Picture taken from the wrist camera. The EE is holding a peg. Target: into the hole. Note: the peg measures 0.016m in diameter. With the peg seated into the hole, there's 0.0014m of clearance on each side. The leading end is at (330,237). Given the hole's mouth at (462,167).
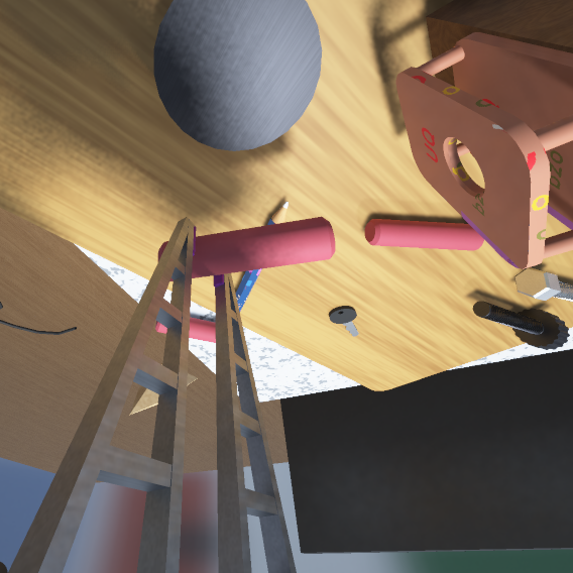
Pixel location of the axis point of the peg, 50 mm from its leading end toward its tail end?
(199,256)
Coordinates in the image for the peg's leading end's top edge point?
(327,221)
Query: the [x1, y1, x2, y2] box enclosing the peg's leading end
[326, 221, 335, 253]
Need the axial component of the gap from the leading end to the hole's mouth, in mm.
44.0 mm
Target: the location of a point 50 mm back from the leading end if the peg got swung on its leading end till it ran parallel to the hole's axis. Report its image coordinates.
(216,282)
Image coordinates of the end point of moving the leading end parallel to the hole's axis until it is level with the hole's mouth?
(465,183)
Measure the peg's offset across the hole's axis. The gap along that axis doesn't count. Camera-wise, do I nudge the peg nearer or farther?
nearer
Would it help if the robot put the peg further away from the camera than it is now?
No
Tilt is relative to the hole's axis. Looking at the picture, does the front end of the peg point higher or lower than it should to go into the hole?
lower
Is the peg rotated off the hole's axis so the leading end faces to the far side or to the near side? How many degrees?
far side, 14 degrees
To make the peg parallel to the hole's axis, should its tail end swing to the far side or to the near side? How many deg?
far side, 14 degrees
